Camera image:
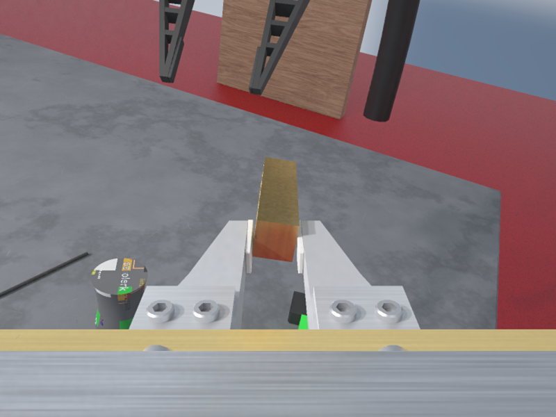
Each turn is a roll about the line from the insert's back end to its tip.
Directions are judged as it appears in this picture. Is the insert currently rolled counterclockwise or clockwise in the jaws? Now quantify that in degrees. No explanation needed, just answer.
clockwise, 9°
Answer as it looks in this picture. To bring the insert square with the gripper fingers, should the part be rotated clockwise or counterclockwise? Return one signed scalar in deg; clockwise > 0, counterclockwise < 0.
-9
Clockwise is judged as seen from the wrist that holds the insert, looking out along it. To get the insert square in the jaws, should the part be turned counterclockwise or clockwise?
counterclockwise
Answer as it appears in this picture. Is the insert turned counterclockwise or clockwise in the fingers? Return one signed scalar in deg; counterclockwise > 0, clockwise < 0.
-9
